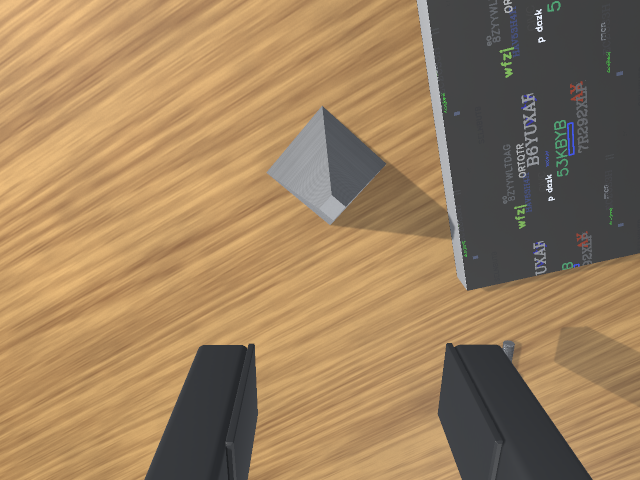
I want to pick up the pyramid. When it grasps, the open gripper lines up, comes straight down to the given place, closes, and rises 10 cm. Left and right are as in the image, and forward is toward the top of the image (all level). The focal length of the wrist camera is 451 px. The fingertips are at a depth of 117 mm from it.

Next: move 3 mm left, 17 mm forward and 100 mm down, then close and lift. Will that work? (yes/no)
yes

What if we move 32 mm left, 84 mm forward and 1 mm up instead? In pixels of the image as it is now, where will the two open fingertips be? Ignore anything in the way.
[68, 19] and [320, 23]

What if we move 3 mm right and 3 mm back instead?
[268, 389] and [451, 388]

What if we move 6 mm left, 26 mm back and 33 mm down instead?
[254, 380] and [392, 380]

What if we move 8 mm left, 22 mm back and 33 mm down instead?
[246, 373] and [386, 372]

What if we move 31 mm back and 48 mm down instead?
[274, 366] and [400, 366]
